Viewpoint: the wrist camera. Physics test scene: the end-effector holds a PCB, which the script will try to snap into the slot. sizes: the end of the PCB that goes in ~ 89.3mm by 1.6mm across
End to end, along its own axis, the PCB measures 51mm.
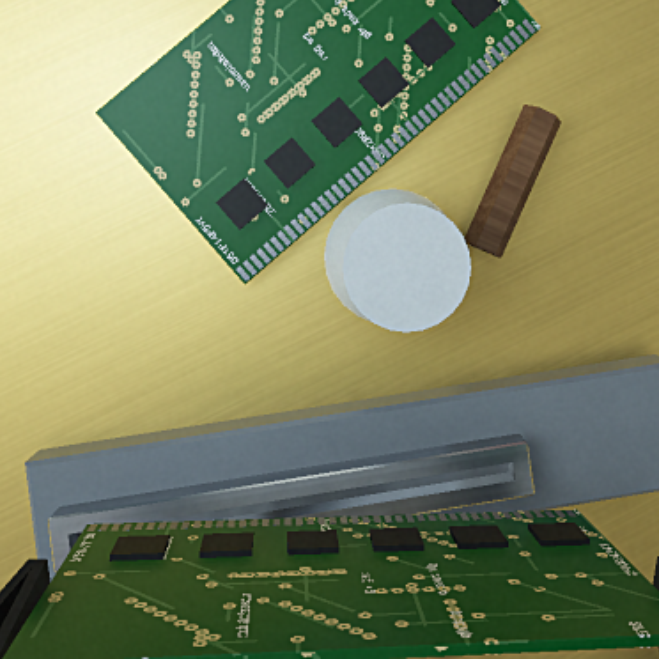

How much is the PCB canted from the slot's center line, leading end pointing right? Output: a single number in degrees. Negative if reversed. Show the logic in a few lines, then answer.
Leading end at (339, 520)
50 mm back along its center line: (363, 651)
If it were straight, that would be at (346, 655)
The difference has a component of 17.2 px right
At about 7.83 px/mm, that's 17.2 / 7.83 = 2.2 mm
Its tail end leans asin(2.2 / 50) = 3° that way, so its leading end points left
Answer: -3
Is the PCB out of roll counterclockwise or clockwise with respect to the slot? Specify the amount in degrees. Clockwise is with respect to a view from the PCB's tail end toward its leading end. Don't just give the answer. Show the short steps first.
Across its leading end, its midline runs from (99, 527) to (565, 513)
Matched to the slot, that would run from (101, 563) to (563, 480)
So it's rolled about 8° clockwise
Answer: clockwise, 8 degrees
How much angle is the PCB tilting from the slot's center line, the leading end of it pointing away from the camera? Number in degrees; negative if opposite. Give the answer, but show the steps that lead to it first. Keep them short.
If it were straight, the PCB would be seen about 19° from end-on
It's seen about 19° from end-on
Its tail end leans 19 - 19 = 0°
Answer: 0
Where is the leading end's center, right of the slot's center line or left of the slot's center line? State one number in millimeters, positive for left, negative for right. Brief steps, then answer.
Leading end at (339, 520), slot at (295, 506)
Gap along the axis ≈ 21.2 mm
Pushed straight in, it lands at (337, 485)
Its miss has a component of 41.8 px right
Scale that way ≈ 4.89 px/mm
Offset = 41.8 / 4.89 = 8.5 mm
Answer: -8.5
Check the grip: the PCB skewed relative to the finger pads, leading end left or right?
left
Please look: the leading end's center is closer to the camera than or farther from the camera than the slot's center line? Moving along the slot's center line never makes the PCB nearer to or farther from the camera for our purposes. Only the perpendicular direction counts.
closer
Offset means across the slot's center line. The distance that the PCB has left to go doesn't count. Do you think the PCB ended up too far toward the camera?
Yes
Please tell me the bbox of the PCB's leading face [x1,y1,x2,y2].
[99, 509, 565, 532]
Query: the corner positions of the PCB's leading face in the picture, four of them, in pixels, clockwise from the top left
(100, 523), (565, 509), (565, 518), (99, 532)
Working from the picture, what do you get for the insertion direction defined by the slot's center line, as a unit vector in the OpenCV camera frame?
[-0.06, 0.03, 1.00]
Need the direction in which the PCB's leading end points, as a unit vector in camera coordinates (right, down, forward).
[-0.11, 0.04, 0.99]
